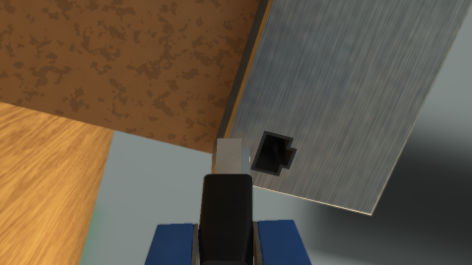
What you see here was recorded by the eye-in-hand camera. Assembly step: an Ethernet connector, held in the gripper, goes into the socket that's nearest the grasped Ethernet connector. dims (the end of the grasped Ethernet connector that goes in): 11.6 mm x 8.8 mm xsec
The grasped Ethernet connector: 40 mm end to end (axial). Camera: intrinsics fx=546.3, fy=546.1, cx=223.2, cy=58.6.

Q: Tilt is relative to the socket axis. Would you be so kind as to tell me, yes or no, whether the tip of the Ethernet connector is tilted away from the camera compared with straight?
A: No
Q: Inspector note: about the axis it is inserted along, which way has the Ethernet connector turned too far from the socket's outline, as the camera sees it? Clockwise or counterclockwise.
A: counterclockwise
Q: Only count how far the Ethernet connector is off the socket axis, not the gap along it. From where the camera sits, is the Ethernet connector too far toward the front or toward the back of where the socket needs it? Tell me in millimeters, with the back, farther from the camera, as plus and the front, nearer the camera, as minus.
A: -8 mm
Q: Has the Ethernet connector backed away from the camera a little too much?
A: No
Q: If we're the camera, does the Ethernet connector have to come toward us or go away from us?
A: away from us
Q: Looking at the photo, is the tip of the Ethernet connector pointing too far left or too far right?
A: It's pointing too far right.
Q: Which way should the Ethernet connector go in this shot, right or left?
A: It should go right.
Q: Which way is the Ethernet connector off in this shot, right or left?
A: It's off to the left.
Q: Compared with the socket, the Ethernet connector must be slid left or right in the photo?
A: Right
